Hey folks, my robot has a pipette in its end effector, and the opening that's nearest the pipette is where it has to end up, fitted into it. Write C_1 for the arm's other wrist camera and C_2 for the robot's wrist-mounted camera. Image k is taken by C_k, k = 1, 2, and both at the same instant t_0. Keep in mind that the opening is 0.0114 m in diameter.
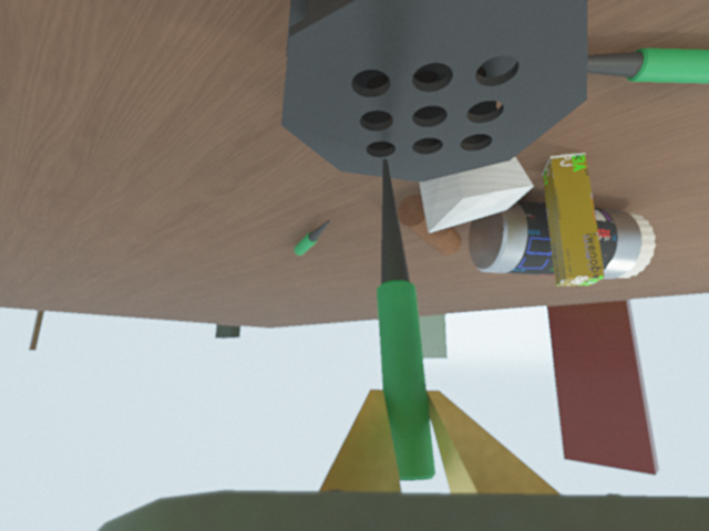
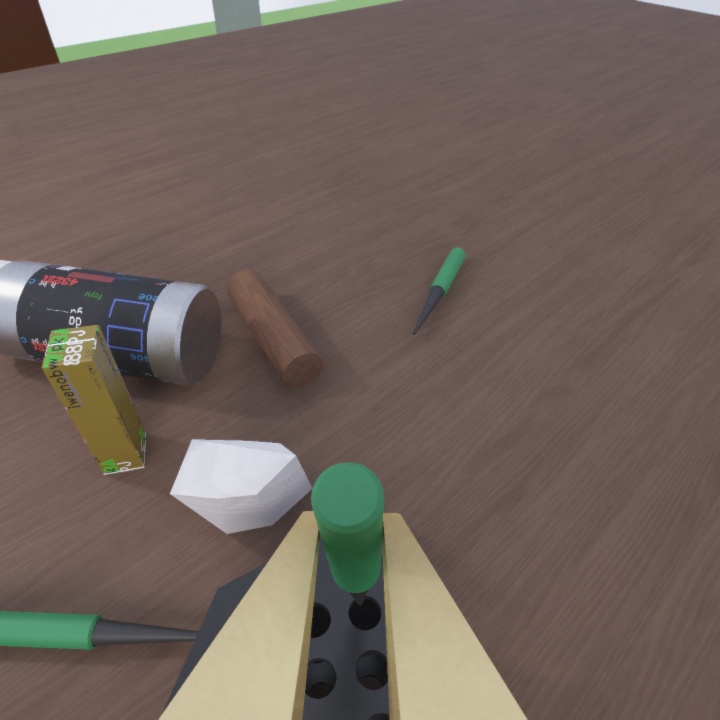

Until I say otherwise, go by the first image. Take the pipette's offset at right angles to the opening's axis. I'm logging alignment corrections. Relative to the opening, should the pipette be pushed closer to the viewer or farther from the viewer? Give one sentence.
It should be pushed closer to the viewer.

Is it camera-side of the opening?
No.

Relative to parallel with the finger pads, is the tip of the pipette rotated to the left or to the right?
Left

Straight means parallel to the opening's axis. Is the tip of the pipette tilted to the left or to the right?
The tip is tilted to the left.

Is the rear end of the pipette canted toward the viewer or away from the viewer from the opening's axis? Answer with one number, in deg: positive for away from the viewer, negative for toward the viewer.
-11

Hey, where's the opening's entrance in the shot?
(380, 149)

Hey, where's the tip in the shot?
(385, 160)

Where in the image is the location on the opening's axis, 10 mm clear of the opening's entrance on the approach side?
(380, 173)

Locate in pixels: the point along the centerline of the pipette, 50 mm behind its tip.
(395, 279)

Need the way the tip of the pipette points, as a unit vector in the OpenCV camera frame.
[-0.03, -0.90, 0.43]

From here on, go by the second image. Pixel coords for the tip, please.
(360, 602)

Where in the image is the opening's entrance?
(365, 612)

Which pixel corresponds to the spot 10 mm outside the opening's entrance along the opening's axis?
(365, 601)

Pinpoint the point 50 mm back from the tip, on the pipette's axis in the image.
(356, 569)

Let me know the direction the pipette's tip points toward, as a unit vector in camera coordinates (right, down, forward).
[0.02, 0.56, 0.83]

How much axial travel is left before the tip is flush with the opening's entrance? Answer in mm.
3.4 mm

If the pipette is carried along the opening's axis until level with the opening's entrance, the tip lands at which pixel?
(359, 606)

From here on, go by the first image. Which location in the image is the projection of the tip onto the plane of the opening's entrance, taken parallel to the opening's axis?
(385, 152)

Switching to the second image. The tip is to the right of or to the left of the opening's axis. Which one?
Left

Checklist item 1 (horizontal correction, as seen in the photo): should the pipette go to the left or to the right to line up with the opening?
Right
